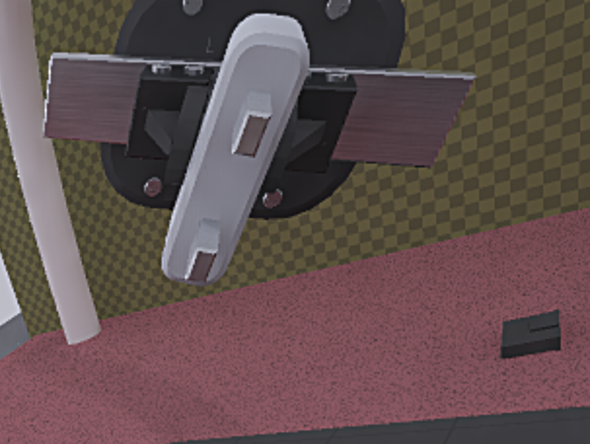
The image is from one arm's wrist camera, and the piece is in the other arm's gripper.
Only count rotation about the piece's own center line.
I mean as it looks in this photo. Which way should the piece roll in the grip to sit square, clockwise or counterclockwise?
counterclockwise
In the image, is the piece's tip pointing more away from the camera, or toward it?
toward
